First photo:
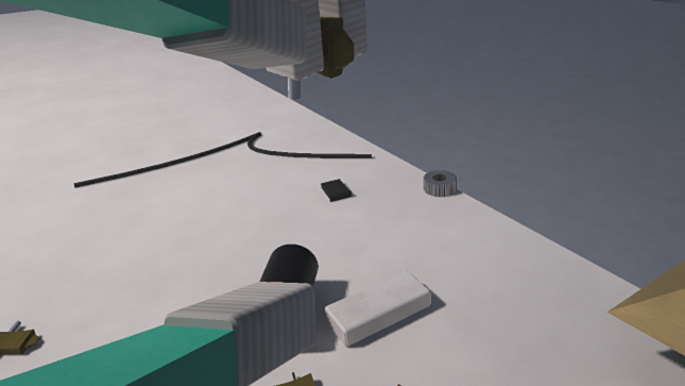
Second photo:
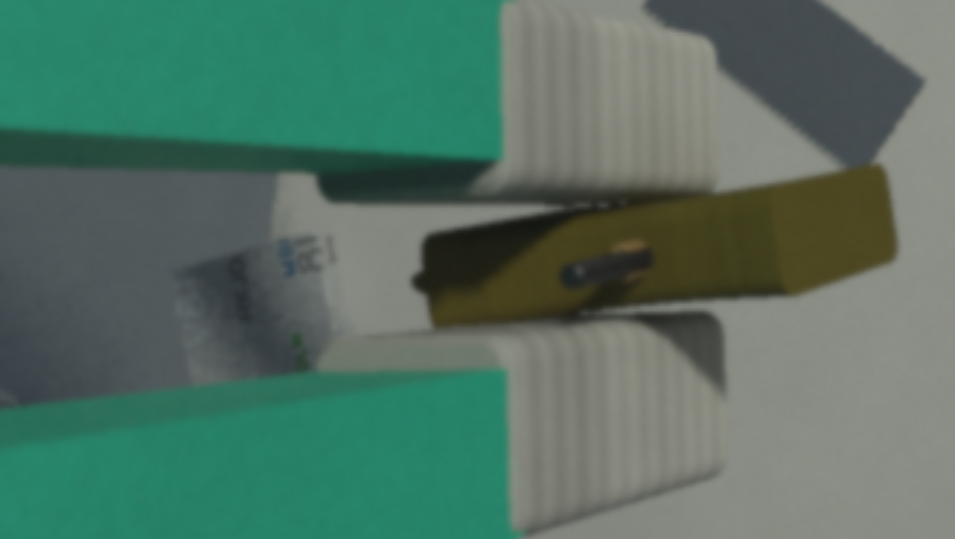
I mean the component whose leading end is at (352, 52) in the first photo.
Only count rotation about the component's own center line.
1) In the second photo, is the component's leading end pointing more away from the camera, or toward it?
away
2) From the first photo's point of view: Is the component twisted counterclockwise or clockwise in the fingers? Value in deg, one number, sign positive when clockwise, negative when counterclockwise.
6
